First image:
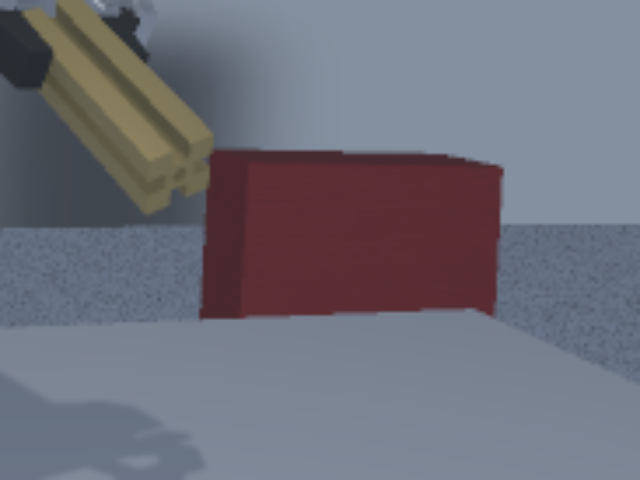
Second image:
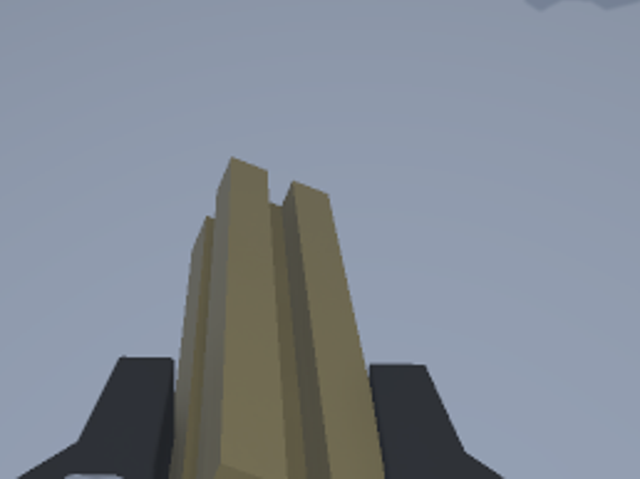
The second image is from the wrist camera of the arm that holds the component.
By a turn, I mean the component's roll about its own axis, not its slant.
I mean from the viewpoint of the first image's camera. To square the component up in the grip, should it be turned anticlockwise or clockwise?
clockwise
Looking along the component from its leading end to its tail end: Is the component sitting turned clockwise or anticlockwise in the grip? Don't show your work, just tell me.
anticlockwise
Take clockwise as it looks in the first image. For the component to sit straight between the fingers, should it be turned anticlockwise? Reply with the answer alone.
no
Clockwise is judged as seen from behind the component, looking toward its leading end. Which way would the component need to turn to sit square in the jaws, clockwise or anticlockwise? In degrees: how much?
anticlockwise, 22°
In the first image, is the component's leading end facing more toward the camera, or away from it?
toward
